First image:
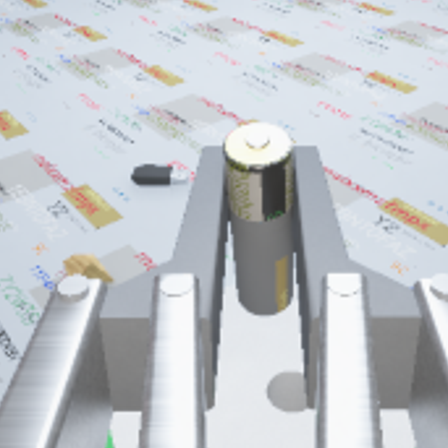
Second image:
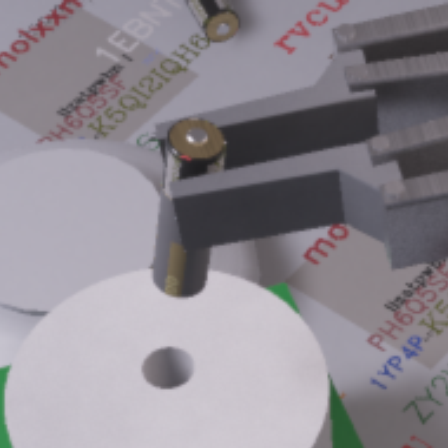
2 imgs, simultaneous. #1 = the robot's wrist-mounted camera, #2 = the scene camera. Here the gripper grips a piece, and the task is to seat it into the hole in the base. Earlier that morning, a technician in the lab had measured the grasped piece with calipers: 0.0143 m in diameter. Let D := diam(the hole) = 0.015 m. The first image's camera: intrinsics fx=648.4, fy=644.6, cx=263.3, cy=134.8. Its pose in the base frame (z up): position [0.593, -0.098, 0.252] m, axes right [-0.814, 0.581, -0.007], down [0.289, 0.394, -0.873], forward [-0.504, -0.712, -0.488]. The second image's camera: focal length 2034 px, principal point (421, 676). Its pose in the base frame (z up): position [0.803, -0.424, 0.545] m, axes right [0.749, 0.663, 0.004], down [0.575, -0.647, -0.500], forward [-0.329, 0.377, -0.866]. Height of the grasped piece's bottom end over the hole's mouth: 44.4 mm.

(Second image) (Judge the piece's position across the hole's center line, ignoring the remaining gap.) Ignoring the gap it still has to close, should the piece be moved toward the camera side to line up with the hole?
No
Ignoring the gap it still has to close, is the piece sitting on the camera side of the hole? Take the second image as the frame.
Yes
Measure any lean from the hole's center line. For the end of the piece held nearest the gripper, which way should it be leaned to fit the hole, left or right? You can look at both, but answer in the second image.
left
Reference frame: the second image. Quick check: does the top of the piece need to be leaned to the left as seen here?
Yes.
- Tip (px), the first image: (265, 293)
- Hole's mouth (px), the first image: (291, 391)
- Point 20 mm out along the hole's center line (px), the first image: (292, 342)
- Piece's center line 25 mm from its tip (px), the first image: (261, 226)
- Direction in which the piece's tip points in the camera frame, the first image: [0.03, 0.77, 0.64]
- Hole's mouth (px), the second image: (168, 367)
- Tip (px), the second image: (179, 278)
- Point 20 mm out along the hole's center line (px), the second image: (160, 321)
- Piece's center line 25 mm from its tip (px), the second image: (187, 211)
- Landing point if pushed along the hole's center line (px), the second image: (195, 384)
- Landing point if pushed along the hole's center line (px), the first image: (266, 409)
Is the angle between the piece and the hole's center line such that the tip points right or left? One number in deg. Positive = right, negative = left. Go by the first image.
1
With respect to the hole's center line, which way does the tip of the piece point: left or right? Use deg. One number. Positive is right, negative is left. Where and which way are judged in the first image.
1
